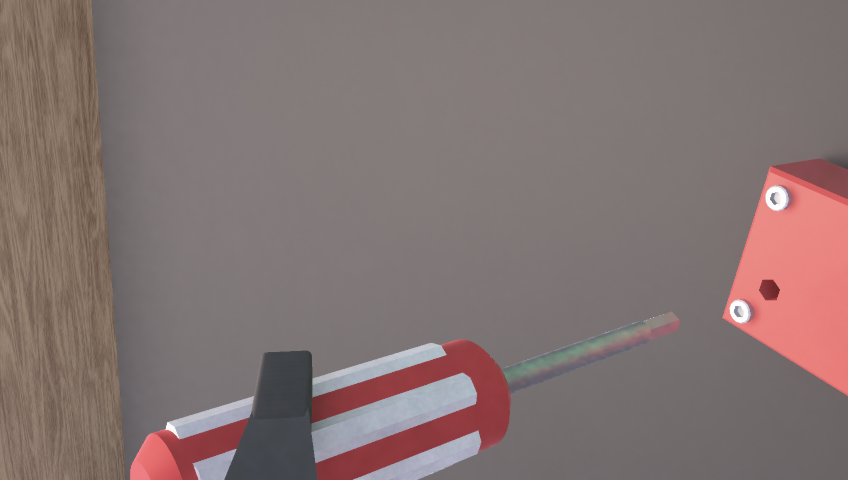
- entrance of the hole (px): (769, 290)
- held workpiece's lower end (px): (671, 321)
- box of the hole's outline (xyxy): [759, 279, 779, 300]
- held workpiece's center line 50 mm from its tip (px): (501, 382)
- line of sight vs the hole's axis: 37.4°
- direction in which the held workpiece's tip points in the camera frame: [0.80, -0.17, 0.57]
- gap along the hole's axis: 31.4 mm
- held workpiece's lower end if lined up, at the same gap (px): (678, 315)
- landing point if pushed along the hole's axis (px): (762, 296)
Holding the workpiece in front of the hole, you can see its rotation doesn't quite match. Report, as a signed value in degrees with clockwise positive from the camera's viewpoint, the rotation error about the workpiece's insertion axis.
-13.1 degrees
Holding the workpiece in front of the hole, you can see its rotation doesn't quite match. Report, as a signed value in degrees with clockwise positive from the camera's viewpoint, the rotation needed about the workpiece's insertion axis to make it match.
+13.1 degrees
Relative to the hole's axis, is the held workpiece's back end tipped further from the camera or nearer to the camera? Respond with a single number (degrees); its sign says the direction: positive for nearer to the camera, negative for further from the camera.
3.2
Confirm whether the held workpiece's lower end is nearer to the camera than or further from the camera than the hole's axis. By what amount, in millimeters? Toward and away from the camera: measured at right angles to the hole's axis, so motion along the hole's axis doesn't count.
further, 2.5 mm
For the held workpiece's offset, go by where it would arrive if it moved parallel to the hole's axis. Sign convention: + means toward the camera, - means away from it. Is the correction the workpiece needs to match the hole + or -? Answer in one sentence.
The correction is +.
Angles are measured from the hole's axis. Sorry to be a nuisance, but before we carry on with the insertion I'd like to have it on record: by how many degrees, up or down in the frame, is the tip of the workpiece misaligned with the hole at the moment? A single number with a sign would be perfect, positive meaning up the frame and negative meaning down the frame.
+2.5°
